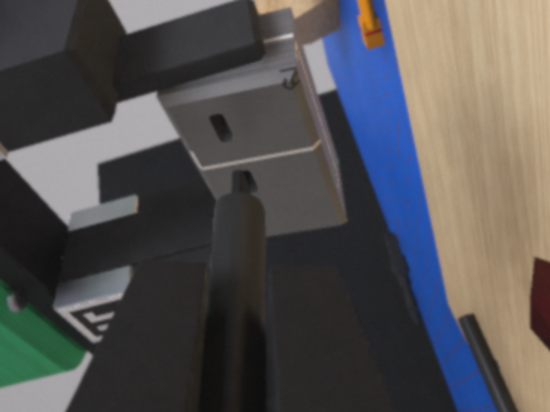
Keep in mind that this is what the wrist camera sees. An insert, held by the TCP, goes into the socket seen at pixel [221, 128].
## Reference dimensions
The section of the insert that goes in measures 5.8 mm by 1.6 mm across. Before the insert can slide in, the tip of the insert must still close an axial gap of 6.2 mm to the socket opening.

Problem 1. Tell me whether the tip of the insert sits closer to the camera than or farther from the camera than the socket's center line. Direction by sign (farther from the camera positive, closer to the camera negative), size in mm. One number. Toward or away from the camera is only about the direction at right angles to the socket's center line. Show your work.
Tip at (241,181), socket at (221,128)
Gap along the axis ≈ 6.2 mm
Pushed straight in, it lands at (242,149)
Its miss has a component of 20.5 px farther from the camera
Scale that way ≈ 4.18 px/mm
Offset = 20.5 / 4.18 = 4.9 mm
Answer: +4.9
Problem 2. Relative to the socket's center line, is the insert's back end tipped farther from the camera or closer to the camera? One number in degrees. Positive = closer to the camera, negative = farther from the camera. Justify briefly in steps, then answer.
If it were straight, the insert would be seen about 53° from end-on
It's seen about 51° from end-on
Its back end leans 53 - 51 = 2° closer to the camera, so its tip points farther from the camera
Answer: +2
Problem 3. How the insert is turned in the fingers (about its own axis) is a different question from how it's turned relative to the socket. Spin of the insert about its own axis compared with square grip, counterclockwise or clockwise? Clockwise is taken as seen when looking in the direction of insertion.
counterclockwise
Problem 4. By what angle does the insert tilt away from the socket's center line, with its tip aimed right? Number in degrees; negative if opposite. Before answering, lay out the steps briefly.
Tip at (241,181)
30 mm back along its center line: (233,401)
If it were straight, that would be at (235,405)
The difference has a component of 3.0 px left
At about 9.1 px/mm, that's 3.0 / 9.1 = 0.3 mm
Its back end leans asin(0.3 / 30) = 1° that way, so its tip points right
Answer: +1
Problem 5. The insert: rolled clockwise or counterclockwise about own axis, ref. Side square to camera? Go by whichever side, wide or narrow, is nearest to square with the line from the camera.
counterclockwise
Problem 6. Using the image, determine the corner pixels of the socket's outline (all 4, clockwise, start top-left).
(207,115), (222,112), (235,140), (221,143)
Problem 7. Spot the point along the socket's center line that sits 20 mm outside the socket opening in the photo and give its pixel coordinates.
(214,246)
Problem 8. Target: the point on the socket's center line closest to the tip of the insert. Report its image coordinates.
(219,160)
